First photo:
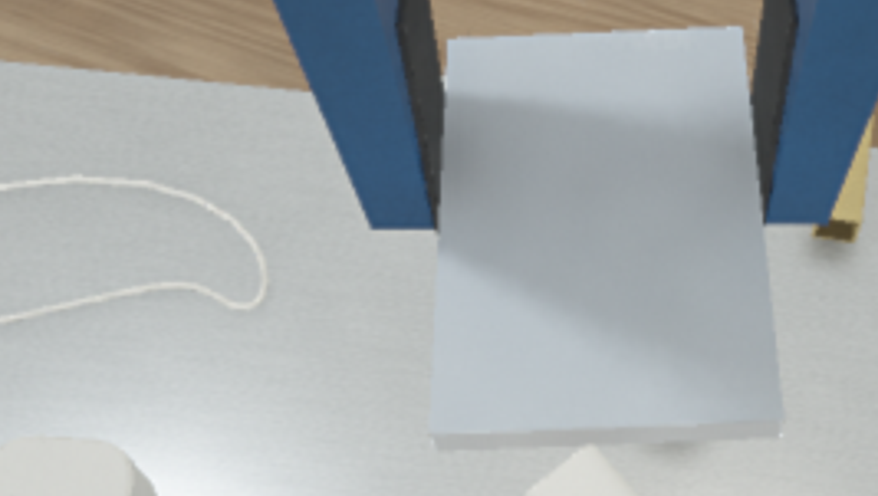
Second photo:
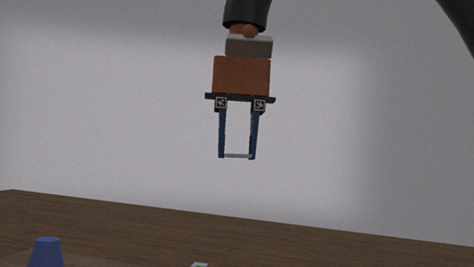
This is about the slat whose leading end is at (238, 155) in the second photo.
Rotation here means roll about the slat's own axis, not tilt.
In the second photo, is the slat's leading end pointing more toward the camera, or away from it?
Toward

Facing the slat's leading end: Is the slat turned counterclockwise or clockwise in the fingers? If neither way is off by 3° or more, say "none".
none
